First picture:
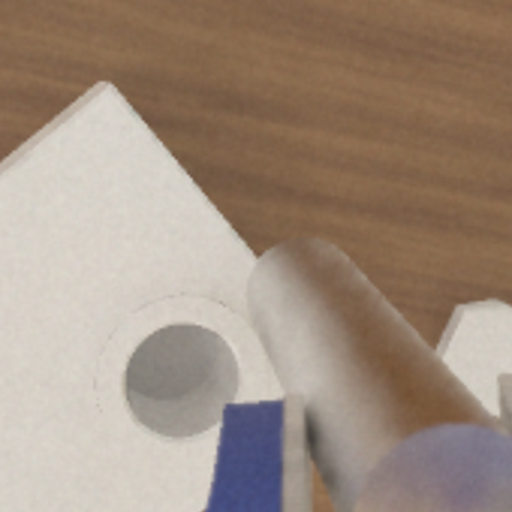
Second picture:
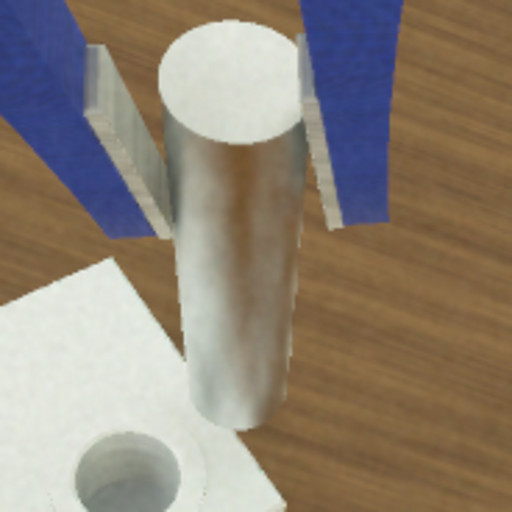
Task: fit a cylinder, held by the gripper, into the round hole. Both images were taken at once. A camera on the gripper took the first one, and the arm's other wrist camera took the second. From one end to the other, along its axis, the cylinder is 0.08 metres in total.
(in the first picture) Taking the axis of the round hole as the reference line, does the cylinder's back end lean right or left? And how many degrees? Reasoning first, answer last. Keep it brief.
Tip at [303, 293]
50 mm back along its center line: [375, 405]
If it were straight, that would be at [409, 381]
The difference has a component of 33.3 px left
At about 9.22 px/mm, that's 33.3 / 9.22 = 3.6 mm
Its back end leans asin(3.6 / 50) = 4° that way, so its tip points right
Answer: 4° left

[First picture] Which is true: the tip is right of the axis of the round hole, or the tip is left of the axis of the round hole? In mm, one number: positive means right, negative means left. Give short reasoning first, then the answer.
Tip at [303, 293], round hole at [183, 381]
Gap along the axis ≈ 10.6 mm
Pushed straight in, it lands at [287, 280]
Its miss has a component of 105.1 px right
Scale that way ≈ 6.58 px/mm
Offset = 105.1 / 6.58 = 16.0 mm
Answer: +16.0

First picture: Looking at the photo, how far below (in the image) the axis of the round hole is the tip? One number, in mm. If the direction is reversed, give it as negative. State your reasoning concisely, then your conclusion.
Tip at [303, 293], round hole at [183, 381]
Gap along the axis ≈ 10.6 mm
Pushed straight in, it lands at [287, 280]
Its miss has a component of 95.7 px up in the image
Scale that way ≈ 6.59 px/mm
Offset = 95.7 / 6.59 = 14.5 mm
Answer: -14.5

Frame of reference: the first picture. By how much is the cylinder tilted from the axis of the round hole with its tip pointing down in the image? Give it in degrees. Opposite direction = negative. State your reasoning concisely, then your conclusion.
Tip at [303, 293]
50 mm back along its center line: [375, 405]
If it were straight, that would be at [409, 381]
The difference has a component of 22.3 px down in the image
At about 9.48 px/mm, that's 22.3 / 9.48 = 2.4 mm
Its back end leans asin(2.4 / 50) = 3° that way, so its tip points up in the image
Answer: -3
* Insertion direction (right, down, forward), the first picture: [-0.22, -0.05, 0.97]
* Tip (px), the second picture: [238, 385]
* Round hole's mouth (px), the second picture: [128, 476]
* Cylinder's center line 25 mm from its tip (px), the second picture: [238, 317]
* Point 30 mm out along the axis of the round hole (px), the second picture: [127, 399]
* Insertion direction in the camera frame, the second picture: [-0.25, 0.46, 0.85]
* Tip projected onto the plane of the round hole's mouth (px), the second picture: [233, 411]

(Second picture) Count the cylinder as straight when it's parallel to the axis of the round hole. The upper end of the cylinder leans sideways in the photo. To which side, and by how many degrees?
Left, 4°

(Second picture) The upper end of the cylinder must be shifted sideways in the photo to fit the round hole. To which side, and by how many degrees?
Right, 4°
